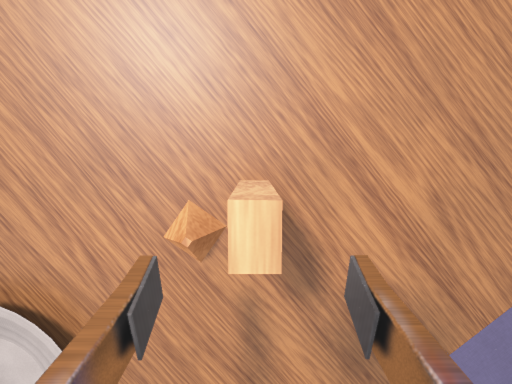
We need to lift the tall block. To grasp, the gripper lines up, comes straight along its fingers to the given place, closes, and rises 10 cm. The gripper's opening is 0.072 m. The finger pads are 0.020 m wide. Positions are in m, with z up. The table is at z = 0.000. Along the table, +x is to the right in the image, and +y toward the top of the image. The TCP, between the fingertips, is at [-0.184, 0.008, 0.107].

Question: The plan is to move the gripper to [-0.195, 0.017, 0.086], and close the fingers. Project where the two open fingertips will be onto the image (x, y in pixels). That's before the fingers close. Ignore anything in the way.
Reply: [148, 240] and [309, 240]

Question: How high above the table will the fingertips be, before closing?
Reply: 0.086 m

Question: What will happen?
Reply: It's held firmly, and lifts cleanly.

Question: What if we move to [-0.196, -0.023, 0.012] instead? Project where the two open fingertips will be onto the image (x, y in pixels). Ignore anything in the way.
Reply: [182, 271] and [287, 270]

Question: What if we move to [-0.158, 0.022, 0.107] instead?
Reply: [226, 241] and [414, 240]

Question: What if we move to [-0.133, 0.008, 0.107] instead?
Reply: [292, 276] and [477, 275]

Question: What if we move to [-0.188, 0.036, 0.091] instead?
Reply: [159, 199] and [328, 199]
